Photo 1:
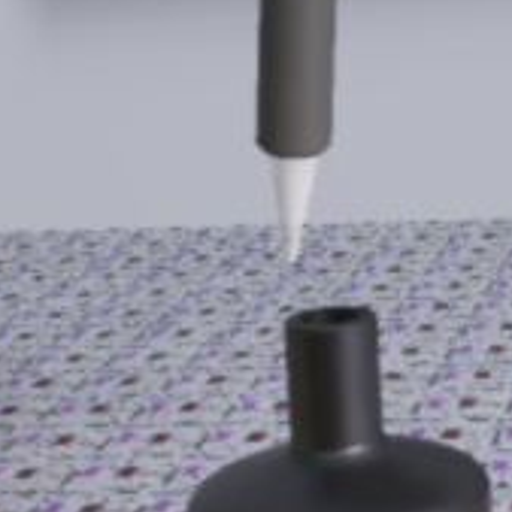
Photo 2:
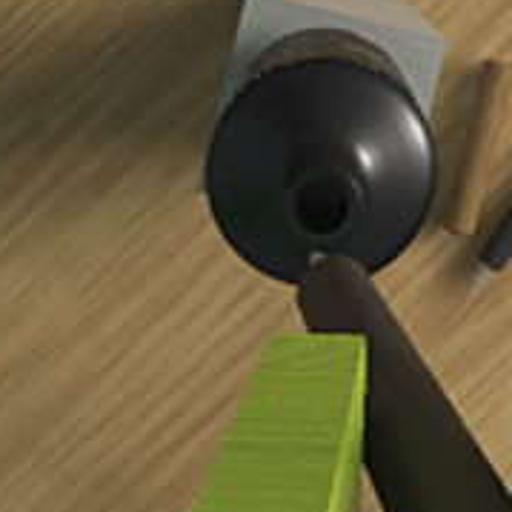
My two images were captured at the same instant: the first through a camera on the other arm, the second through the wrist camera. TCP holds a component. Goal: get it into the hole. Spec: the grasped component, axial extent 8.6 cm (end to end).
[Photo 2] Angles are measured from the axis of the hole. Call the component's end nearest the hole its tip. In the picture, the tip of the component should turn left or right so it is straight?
right
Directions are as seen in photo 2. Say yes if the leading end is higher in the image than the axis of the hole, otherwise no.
no
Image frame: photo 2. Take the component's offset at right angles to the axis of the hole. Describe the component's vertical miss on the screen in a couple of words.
Too far down
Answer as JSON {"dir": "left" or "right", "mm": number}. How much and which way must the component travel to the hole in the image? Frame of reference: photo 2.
{"dir": "right", "mm": 1.0}
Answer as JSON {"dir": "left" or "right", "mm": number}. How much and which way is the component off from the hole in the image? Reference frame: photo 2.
{"dir": "left", "mm": 1.0}
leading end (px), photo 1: x=290, y=260
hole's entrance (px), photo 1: x=330, y=316
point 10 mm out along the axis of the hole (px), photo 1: x=326, y=242
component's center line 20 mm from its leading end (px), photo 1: x=294, y=113
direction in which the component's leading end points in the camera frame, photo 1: [-0.06, 0.98, 0.19]
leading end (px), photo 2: x=314, y=256
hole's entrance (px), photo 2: x=321, y=207
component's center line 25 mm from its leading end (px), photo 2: x=346, y=316
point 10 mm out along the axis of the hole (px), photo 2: x=321, y=224
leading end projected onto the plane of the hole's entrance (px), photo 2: x=315, y=240
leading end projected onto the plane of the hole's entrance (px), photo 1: x=293, y=323
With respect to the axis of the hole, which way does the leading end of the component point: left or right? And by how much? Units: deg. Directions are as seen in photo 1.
5° left
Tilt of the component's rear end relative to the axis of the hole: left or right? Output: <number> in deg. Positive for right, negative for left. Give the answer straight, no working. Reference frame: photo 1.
5
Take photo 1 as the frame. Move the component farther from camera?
Yes
